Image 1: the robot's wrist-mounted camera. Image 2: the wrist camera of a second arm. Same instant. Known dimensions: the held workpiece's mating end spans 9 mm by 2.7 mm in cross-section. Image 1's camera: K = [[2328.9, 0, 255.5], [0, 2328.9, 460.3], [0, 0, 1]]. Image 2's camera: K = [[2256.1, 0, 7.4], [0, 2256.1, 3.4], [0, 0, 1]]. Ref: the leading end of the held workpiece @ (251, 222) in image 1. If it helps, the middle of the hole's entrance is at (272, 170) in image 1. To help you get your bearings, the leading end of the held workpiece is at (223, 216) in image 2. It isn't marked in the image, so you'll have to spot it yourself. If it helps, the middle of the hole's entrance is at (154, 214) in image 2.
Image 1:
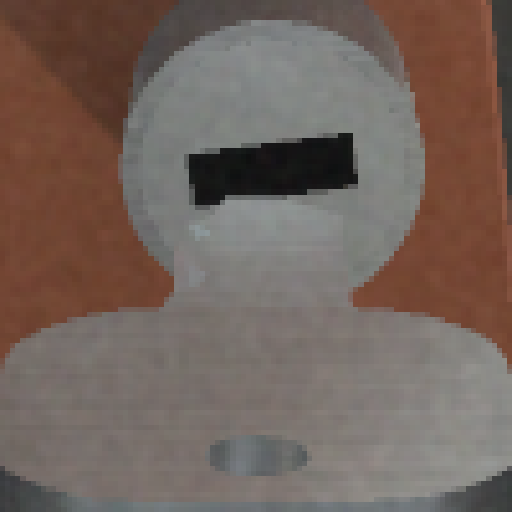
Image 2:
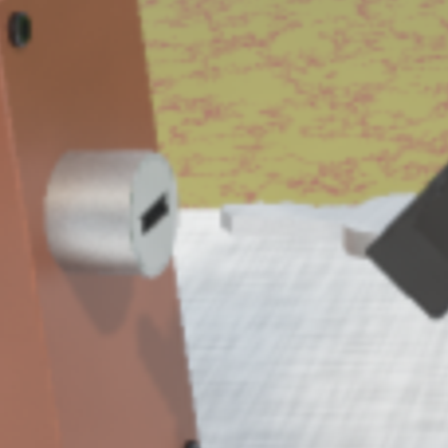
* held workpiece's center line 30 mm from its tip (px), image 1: (255, 442)
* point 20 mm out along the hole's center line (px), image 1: (276, 294)
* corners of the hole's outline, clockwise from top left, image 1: (185, 154), (352, 132), (358, 186), (193, 207)
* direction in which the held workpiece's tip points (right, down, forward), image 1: [-0.01, -0.39, 0.92]
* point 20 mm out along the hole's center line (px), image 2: (290, 218)
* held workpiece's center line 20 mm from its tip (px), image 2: (363, 224)
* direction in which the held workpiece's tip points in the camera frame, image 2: [-0.89, -0.01, 0.46]
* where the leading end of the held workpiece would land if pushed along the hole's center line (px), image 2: (157, 213)
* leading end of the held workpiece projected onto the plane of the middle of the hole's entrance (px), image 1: (251, 166)
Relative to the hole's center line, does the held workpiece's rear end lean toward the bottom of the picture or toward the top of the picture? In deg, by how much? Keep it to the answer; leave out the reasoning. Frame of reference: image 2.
down, 1°
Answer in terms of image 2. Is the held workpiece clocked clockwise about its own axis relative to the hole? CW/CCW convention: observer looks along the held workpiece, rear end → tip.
yes
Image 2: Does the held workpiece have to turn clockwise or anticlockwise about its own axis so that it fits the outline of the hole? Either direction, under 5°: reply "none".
anticlockwise
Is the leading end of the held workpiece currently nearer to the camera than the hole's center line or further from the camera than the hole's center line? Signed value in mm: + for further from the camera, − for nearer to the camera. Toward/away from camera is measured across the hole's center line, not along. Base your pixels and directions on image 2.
1.2
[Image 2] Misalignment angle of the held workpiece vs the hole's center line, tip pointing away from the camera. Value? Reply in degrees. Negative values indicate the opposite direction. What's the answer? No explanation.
0
